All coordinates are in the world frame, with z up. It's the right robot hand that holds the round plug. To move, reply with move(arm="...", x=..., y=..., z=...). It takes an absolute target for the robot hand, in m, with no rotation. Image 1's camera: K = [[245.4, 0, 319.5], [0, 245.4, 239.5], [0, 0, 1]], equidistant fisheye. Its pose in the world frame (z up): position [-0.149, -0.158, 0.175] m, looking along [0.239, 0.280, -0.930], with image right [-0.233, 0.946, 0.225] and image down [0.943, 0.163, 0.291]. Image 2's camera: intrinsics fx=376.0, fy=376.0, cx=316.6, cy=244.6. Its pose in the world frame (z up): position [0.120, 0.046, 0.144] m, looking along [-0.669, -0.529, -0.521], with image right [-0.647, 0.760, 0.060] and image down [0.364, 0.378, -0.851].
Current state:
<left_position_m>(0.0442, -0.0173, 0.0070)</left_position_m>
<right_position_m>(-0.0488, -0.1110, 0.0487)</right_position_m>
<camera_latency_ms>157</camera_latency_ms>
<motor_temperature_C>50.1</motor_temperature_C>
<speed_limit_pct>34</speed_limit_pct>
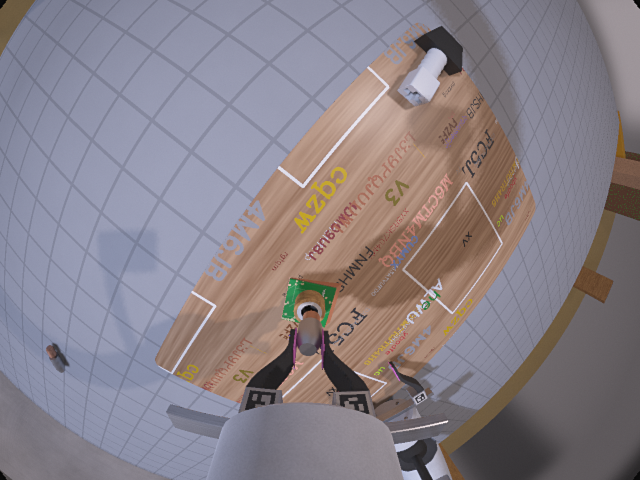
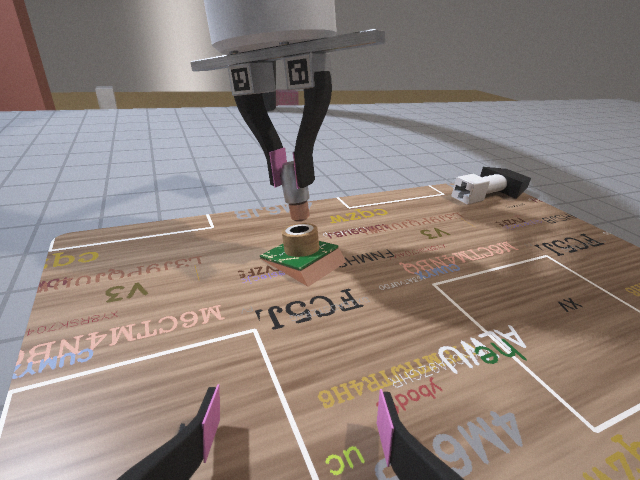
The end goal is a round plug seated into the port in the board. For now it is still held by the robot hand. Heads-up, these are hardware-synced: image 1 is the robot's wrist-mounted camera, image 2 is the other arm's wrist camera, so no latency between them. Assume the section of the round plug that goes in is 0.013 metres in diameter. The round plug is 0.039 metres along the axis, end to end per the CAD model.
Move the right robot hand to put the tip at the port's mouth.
move(arm="right", x=-0.0477, y=-0.1109, z=0.0412)
